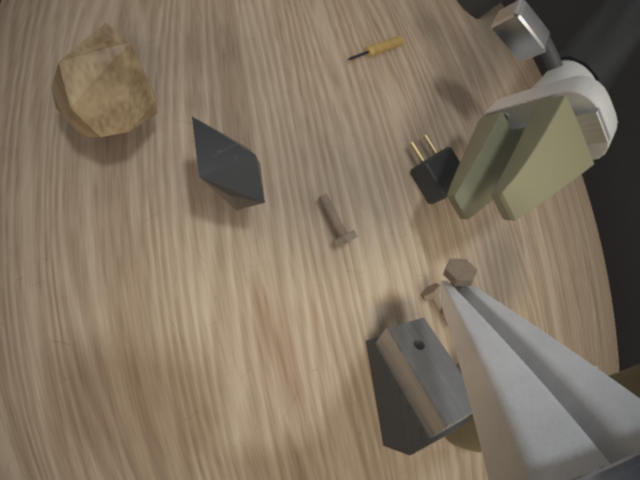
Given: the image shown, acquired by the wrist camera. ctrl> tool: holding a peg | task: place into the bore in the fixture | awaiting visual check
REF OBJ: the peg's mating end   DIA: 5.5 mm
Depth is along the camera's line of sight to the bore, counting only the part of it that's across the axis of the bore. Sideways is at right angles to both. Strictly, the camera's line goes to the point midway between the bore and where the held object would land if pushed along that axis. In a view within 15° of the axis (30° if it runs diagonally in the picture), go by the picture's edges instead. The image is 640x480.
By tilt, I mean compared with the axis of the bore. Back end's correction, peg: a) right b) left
a
